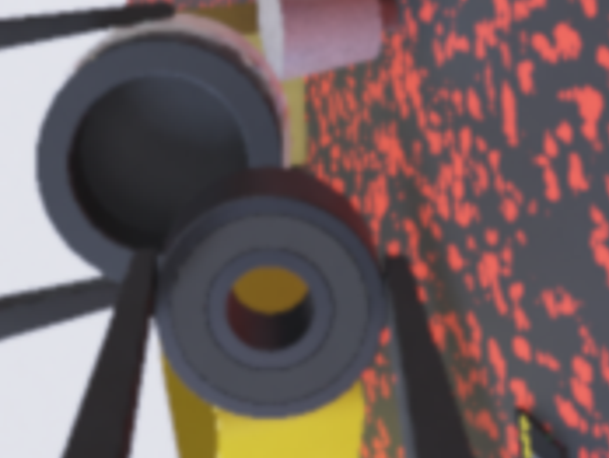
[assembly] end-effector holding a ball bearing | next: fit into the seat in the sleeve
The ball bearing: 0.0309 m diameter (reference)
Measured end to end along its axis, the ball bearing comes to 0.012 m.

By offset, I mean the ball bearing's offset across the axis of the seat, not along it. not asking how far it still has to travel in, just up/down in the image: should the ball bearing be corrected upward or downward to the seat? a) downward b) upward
b
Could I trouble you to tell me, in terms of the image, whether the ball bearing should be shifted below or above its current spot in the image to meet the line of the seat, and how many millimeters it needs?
Above, 6.4 mm
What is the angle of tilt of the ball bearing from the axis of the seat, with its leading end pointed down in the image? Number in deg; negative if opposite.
-5
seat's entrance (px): [158, 163]
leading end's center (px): [270, 272]
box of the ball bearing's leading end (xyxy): [161, 167, 378, 376]
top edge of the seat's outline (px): [158, 74]
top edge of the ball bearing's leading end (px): [270, 166]
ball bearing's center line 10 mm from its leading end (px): [269, 302]
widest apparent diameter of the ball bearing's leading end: 218 px
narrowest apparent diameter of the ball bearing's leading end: 208 px
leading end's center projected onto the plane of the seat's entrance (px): [270, 200]
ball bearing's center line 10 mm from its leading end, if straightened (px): [270, 295]
